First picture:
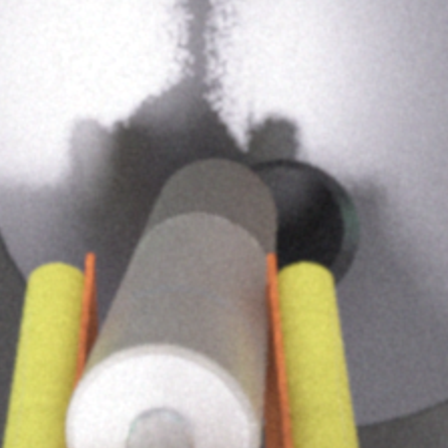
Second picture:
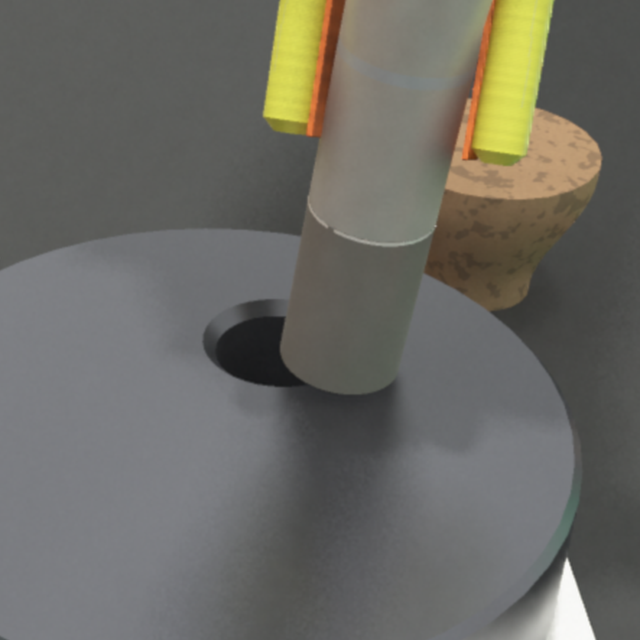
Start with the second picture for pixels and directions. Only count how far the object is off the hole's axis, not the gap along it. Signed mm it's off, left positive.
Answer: -9.4 mm
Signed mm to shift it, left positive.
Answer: 9.4 mm
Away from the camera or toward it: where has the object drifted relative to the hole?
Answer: Toward it
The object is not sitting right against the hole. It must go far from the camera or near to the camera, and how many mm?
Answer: Far from the camera, by 5.0 mm.
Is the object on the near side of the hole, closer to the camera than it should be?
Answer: Yes
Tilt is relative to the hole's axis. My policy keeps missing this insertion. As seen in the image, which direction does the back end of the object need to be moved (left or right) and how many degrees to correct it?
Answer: Left, 6 degrees
